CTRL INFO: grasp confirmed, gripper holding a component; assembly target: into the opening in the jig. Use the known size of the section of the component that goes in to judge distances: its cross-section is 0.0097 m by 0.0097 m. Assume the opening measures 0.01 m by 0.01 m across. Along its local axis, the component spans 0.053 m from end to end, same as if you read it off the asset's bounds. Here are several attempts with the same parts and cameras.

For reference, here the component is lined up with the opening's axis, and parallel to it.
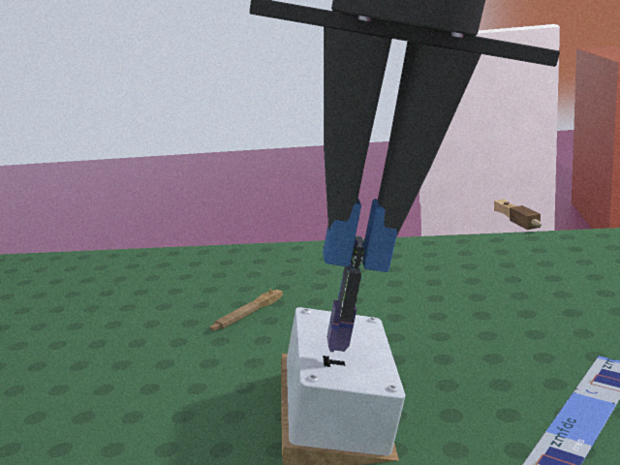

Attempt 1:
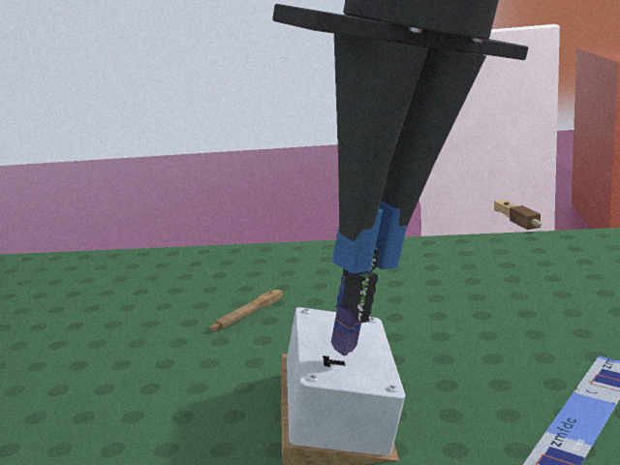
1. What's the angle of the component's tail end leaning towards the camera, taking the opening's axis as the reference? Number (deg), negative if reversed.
-0.9

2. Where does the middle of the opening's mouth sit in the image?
(334, 362)

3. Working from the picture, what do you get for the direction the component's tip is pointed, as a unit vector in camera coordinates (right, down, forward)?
[-0.16, 0.94, 0.29]

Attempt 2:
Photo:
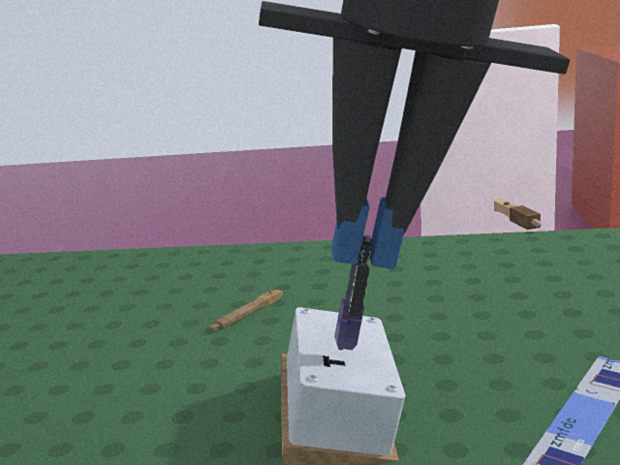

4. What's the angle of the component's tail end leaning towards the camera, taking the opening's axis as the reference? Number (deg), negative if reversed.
-7.4

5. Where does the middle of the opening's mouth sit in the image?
(334, 362)

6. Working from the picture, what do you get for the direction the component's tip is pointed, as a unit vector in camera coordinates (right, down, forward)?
[-0.17, 0.97, 0.18]

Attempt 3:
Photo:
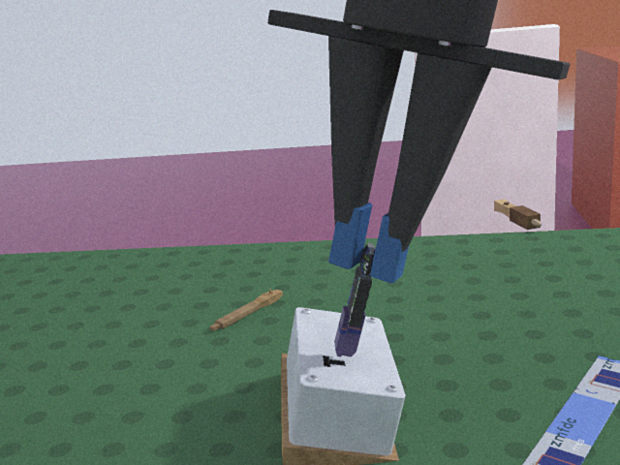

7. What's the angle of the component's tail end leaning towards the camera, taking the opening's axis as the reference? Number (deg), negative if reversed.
-1.0

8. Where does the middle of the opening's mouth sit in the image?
(334, 362)

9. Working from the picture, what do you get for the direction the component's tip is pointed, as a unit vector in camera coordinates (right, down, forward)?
[-0.21, 0.93, 0.29]

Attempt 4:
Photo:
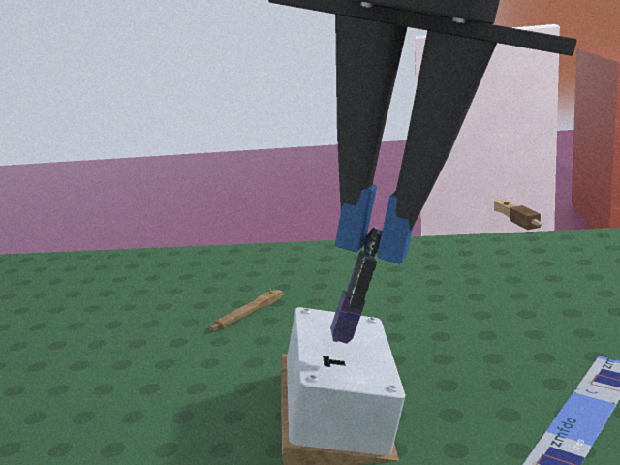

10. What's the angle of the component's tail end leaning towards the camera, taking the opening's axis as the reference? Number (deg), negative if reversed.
-9.1

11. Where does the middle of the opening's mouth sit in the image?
(334, 362)

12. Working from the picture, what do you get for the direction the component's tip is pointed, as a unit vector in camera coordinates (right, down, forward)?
[-0.30, 0.94, 0.16]
